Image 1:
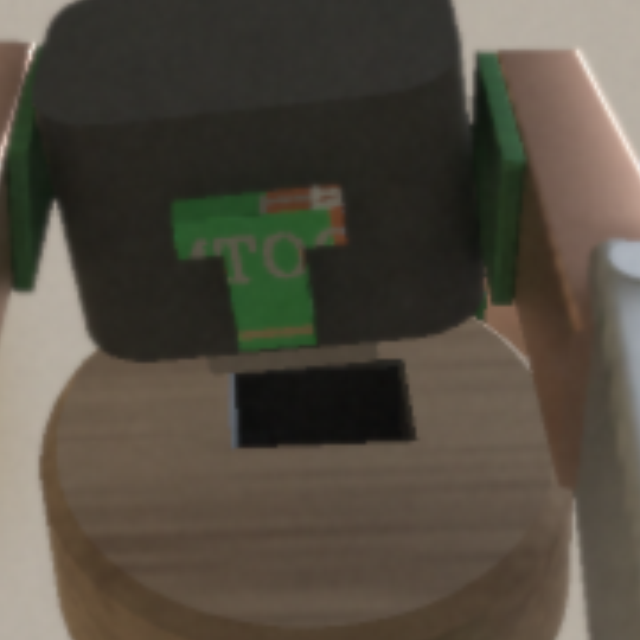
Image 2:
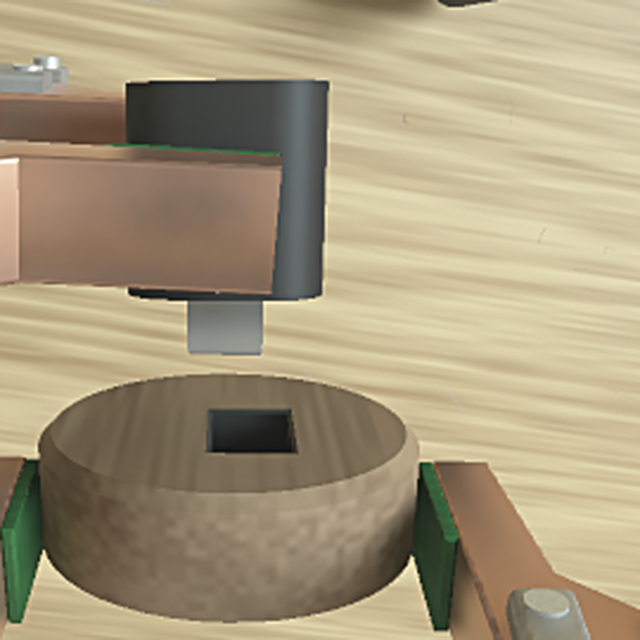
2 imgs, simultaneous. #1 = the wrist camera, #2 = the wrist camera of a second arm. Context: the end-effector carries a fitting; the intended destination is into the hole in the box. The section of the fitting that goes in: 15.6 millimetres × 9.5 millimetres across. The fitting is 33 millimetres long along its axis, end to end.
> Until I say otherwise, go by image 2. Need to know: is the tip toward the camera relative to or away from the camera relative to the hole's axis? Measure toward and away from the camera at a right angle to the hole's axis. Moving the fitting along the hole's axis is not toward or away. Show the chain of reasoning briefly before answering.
Image 2: tip at (227, 344), hole at (250, 429)
Image 1: tip at (293, 335), hole at (319, 402)
Let g be the gap along the axis, d the offset away from image 2's camera, and s the offset to the right in image 2
s ≈ -3.3 mm
In image 2 it looks 11.4 mm out along the axis: 0.94 g + 0.34 d = 11.4
In image 1 it looks -2.2 mm across the axis (right is positive): -1.0 d - 0.02 s = -2.2
Solving: g = 11.3 mm, d = 2.3 mm
Answer: Away
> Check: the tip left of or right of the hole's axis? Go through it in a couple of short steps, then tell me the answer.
Tip at (227, 344), hole at (250, 429)
Gap along the axis ≈ 11.3 mm
Pushed straight in, it lands at (226, 424)
Its miss has a component of 24.3 px left
Scale that way ≈ 7.36 px/mm
Offset = 24.3 / 7.36 = 3.3 mm
Answer: Left
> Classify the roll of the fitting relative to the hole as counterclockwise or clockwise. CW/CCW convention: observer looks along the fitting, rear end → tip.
Clockwise
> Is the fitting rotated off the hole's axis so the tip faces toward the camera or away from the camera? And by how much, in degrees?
Toward, 5°
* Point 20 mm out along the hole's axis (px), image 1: (311, 238)
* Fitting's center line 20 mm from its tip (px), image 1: (264, 160)
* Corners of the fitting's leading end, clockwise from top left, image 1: (217, 311), (369, 297), (374, 361), (214, 374)
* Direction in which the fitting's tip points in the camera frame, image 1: [0.17, 0.88, 0.43]
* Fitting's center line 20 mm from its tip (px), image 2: (228, 192)
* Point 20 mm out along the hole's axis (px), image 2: (252, 284)
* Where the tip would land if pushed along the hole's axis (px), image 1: (298, 426)
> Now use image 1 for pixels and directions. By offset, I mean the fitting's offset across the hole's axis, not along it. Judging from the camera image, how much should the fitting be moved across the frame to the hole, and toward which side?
2.2 mm toward the right
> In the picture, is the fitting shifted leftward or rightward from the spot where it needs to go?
It's shifted leftward.
